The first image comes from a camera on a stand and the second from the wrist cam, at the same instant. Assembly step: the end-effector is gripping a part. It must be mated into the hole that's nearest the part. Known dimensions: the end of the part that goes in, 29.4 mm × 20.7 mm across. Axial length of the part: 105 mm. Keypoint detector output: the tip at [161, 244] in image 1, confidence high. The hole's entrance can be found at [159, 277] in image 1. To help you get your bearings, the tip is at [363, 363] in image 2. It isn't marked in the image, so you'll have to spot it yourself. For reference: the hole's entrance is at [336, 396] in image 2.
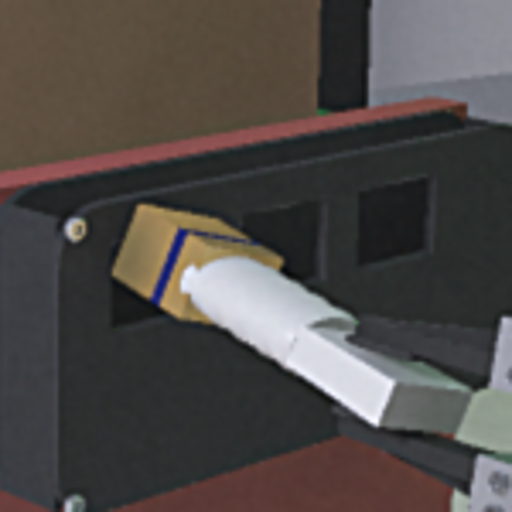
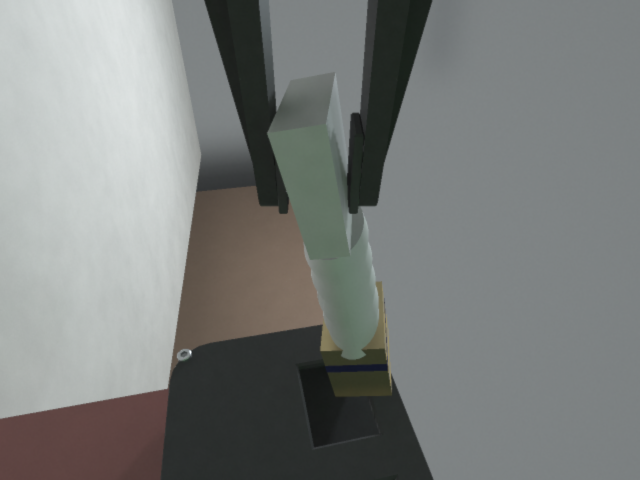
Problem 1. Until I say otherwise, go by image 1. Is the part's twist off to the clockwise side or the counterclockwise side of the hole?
clockwise

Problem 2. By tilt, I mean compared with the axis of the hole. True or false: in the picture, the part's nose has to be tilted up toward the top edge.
False

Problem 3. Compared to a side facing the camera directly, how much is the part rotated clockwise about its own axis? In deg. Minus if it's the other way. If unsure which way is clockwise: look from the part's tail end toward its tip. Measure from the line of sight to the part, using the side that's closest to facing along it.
-15

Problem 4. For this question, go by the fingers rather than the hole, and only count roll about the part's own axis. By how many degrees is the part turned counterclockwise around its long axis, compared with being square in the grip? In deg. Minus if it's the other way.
-5

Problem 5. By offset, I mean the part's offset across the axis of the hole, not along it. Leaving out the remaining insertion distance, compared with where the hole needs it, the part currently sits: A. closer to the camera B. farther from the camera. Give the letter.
A

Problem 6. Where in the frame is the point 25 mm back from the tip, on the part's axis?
[220, 280]

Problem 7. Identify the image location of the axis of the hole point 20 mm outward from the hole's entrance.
[208, 292]

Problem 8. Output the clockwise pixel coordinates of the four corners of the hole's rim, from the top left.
[113, 244], [204, 225], [202, 309], [112, 332]

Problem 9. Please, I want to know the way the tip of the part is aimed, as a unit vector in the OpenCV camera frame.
[-0.71, -0.35, 0.62]

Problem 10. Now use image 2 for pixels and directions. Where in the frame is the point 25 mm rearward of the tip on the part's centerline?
[355, 323]

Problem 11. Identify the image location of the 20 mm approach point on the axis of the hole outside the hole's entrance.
[338, 367]

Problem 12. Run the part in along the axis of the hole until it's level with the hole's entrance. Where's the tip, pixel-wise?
[362, 375]

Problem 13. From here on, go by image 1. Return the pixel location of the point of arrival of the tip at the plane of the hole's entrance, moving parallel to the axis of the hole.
[140, 238]
